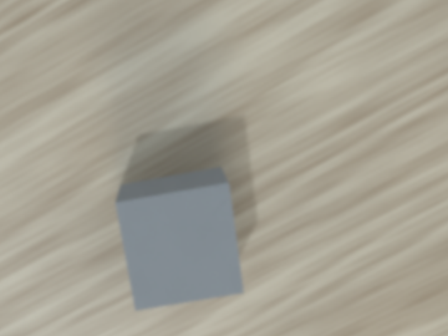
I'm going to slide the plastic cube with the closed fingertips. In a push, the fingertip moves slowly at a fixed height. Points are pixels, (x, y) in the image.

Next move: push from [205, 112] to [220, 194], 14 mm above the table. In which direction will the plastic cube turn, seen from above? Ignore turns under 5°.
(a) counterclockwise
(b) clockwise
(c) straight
b
